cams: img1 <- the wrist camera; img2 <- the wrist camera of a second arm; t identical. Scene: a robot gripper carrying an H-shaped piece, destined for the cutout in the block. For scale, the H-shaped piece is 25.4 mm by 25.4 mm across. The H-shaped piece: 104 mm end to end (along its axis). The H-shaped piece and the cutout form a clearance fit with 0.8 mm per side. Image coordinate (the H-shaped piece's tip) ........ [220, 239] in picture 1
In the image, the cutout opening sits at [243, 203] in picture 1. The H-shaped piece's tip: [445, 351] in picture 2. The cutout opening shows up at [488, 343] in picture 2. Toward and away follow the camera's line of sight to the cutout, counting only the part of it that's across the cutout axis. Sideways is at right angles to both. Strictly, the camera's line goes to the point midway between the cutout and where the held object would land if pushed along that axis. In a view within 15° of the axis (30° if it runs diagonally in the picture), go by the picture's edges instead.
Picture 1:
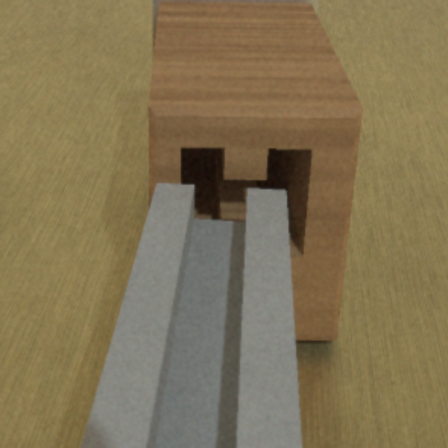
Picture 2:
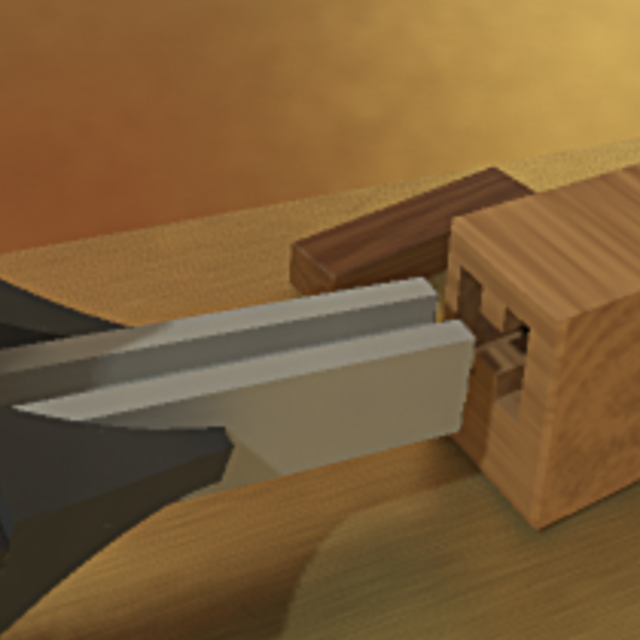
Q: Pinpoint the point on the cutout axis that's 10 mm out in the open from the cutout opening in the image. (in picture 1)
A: [247, 232]
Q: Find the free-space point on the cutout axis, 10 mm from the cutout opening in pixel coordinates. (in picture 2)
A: [453, 356]
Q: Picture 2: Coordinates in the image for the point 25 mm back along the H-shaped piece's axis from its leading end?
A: [346, 372]
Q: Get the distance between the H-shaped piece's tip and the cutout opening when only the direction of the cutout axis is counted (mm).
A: 8.4
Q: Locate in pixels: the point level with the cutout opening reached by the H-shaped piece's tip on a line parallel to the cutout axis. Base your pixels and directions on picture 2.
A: [474, 340]
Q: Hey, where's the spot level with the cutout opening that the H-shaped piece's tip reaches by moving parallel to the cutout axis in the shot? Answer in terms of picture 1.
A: [218, 215]
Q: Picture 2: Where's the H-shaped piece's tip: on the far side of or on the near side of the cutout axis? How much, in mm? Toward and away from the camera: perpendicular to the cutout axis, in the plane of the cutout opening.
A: 5.9 mm to the far side
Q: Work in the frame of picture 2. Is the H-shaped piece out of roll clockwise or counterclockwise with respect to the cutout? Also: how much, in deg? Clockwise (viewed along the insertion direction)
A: 1° counterclockwise
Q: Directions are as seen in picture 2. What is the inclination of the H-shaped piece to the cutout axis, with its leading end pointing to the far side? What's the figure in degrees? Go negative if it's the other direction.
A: -1
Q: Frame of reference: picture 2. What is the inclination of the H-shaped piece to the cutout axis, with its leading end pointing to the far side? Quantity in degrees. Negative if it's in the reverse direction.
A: -1
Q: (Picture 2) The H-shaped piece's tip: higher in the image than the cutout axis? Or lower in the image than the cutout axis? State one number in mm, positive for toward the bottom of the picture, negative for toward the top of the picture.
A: -1.6
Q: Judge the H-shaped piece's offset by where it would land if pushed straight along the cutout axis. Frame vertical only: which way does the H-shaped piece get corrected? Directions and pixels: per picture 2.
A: Toward the bottom
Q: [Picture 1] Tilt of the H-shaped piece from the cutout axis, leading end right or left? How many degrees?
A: 5° right
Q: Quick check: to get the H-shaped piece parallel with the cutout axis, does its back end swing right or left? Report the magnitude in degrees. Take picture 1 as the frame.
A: 5° right
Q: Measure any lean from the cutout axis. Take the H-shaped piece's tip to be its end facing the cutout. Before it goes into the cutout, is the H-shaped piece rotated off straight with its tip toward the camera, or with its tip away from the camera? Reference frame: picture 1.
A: It's rotated with its tip away from the camera.
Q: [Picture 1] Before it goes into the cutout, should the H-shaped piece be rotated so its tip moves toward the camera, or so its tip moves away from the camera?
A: It should be rotated so its tip moves toward the camera.
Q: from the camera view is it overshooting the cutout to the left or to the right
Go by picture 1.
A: to the left
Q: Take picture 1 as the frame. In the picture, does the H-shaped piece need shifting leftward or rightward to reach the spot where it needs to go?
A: It needs shifting rightward.
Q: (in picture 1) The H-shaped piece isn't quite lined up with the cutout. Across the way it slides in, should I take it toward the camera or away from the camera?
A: toward
